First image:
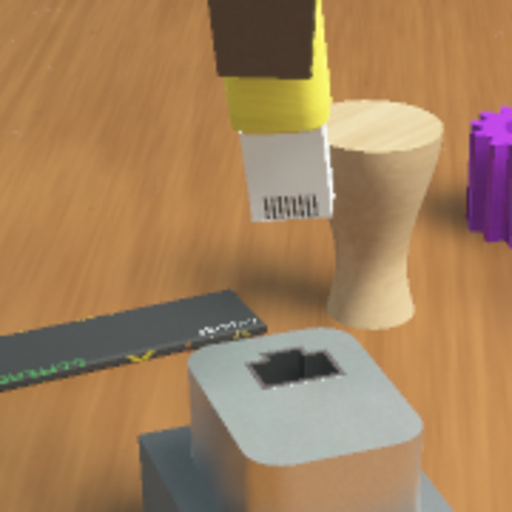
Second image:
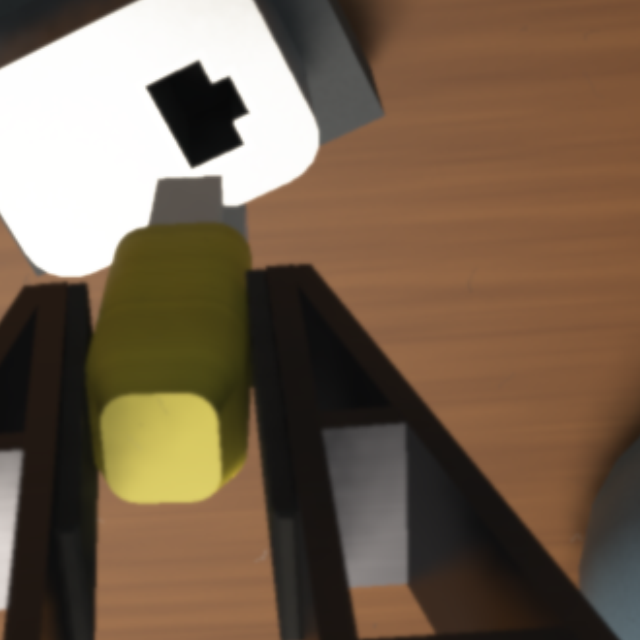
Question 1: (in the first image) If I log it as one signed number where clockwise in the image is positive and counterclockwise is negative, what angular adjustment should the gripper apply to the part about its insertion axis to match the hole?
-23°
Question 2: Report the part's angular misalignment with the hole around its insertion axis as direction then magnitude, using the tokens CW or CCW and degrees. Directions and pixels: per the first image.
CW 23
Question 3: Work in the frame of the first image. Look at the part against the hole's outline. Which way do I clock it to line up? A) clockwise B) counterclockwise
B
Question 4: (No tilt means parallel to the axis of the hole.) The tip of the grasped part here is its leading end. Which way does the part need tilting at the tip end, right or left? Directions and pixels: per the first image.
Left
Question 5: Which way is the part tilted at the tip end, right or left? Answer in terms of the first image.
Right
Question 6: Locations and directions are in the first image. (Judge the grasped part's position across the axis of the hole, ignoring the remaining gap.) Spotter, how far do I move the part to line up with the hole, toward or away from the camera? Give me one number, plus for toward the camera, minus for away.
-1.0 mm
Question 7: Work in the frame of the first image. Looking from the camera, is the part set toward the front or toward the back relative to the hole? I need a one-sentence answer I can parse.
It is set toward the front.
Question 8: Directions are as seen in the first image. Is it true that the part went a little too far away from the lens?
No
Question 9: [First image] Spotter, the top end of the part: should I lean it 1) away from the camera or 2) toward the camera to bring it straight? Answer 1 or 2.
1
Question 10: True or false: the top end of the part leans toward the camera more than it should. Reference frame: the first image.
True
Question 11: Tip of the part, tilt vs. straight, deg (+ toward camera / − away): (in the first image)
-4°
